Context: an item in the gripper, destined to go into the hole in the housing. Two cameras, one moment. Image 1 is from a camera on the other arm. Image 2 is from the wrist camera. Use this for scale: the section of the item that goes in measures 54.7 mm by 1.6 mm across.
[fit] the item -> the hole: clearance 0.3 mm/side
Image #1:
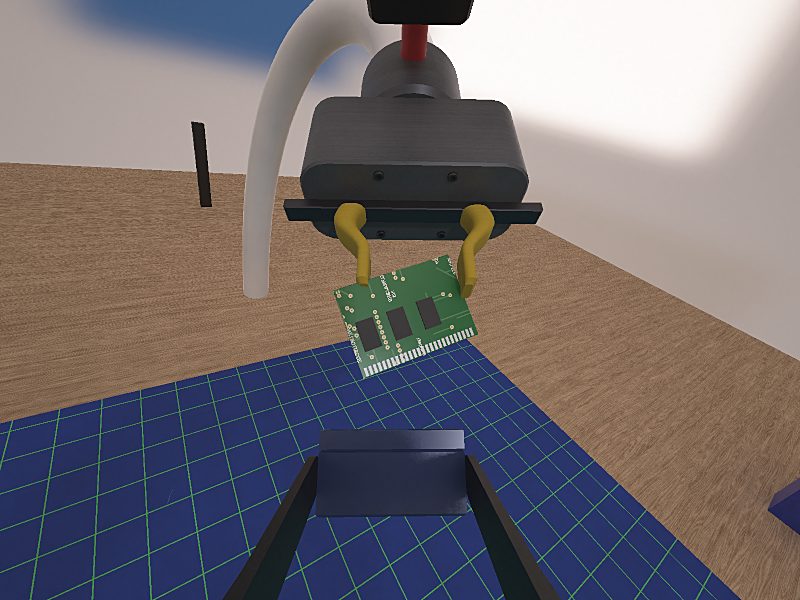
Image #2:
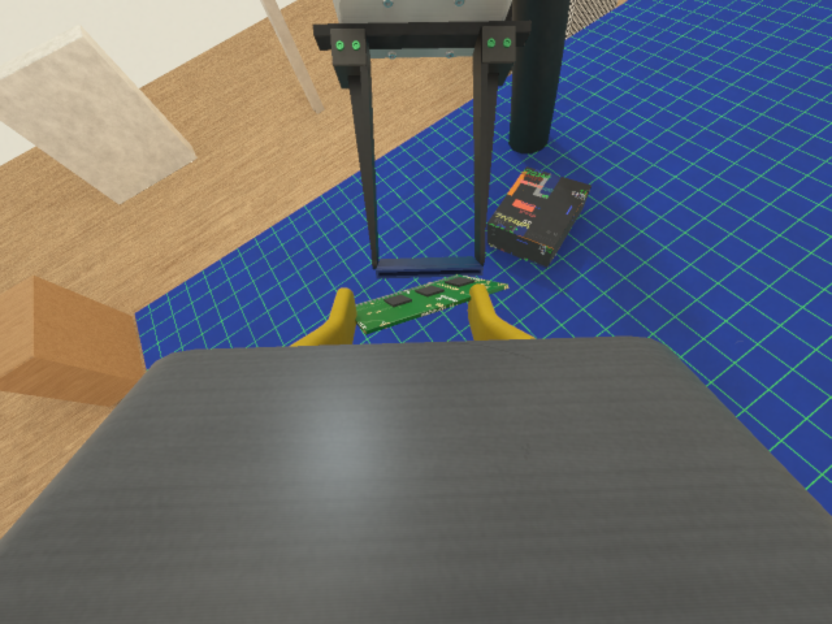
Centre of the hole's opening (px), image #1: (391, 429)
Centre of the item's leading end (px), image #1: (423, 355)
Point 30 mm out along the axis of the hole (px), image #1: (392, 355)
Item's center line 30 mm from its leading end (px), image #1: (399, 290)
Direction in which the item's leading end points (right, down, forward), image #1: [0.34, 0.94, -0.08]
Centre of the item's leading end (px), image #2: (404, 291)
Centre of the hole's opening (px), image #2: (429, 272)
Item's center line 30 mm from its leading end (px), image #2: (431, 303)
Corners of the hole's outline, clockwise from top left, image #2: (378, 272), (480, 269), (480, 273), (379, 276)
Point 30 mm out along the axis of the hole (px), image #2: (434, 289)
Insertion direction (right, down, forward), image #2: [-0.03, -0.36, 0.93]
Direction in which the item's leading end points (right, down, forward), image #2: [-0.36, -0.20, 0.91]
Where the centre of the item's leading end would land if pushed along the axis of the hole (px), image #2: (404, 275)
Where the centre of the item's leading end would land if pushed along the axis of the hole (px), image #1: (424, 429)
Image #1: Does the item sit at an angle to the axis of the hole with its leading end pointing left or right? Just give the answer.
Right
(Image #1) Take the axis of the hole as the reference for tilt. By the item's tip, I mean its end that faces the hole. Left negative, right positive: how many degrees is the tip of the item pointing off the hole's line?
19°
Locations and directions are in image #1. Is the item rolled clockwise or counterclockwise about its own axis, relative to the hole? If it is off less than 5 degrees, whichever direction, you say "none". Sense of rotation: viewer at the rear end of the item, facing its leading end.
Counterclockwise
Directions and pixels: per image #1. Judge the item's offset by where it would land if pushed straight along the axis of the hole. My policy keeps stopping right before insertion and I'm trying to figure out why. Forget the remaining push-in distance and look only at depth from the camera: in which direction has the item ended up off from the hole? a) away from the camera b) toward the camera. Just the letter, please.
a
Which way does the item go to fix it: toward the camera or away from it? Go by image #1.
Toward the camera, 1 mm.
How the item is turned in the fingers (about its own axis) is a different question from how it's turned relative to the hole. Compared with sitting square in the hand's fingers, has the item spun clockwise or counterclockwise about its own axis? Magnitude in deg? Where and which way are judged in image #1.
Counterclockwise, 11 degrees
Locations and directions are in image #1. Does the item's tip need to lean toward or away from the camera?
It needs to lean toward the camera.
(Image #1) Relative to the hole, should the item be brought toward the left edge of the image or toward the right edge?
It should be brought toward the left edge.
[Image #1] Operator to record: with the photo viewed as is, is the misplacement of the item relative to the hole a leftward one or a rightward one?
Rightward
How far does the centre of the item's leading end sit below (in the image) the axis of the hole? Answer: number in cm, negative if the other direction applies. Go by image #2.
0.1
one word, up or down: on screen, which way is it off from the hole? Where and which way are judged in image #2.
down
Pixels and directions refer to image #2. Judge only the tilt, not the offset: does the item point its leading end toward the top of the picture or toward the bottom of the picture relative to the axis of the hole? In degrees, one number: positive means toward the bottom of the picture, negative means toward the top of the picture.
8
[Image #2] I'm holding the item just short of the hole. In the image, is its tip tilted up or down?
Down
